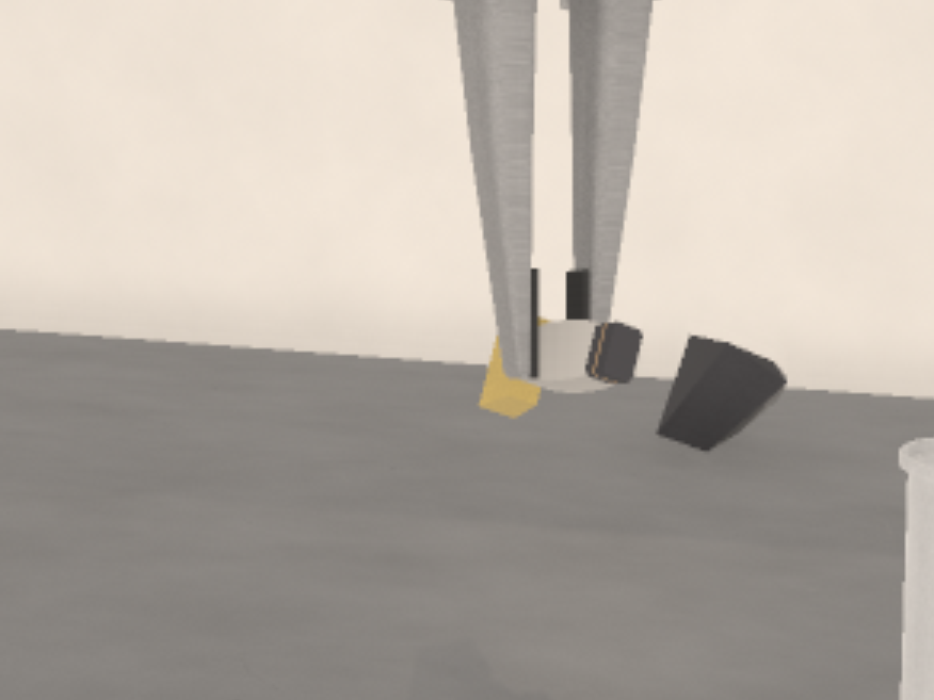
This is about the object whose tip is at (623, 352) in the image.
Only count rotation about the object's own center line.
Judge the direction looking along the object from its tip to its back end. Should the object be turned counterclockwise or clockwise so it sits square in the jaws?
counterclockwise
